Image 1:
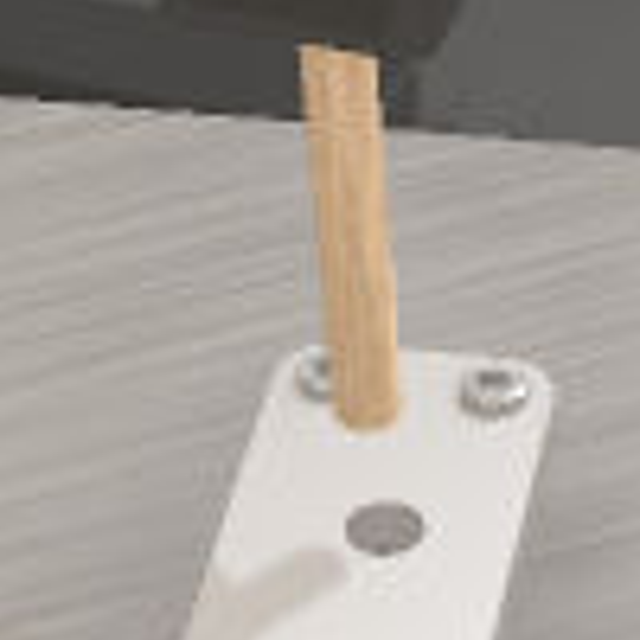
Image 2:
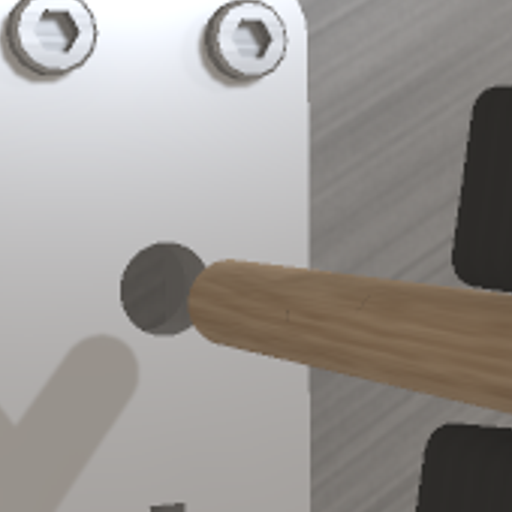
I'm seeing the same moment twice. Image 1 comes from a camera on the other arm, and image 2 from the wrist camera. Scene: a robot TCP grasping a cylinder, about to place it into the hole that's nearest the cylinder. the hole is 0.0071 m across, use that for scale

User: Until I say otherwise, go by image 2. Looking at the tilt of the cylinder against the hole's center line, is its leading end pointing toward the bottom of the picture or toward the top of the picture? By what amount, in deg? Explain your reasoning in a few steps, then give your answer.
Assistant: Leading end at (228, 302)
30 mm back along its center line: (448, 342)
If it were straight, that would be at (447, 341)
The difference has a component of 1.0 px toward the bottom of the picture
At about 18.83 px/mm, that's 1.0 / 18.83 = 0.1 mm
Its rear end leans asin(0.1 / 30) = 0° that way
Answer: 0 degrees

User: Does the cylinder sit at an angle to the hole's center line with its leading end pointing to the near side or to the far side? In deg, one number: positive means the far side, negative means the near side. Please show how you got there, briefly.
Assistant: If it were straight, the cylinder would be seen about 23° from end-on
It's seen about 23° from end-on
Its rear end leans 23 - 23 = 0°
Answer: 0
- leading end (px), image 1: (368, 409)
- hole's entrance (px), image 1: (384, 528)
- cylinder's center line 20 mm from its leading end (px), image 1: (352, 219)
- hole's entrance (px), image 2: (165, 289)
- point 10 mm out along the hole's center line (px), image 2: (216, 298)
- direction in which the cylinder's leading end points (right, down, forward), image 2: [-0.53, -0.02, 0.85]
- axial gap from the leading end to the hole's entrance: 13.4 mm
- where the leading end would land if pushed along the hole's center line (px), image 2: (159, 290)
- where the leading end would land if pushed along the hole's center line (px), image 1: (379, 528)
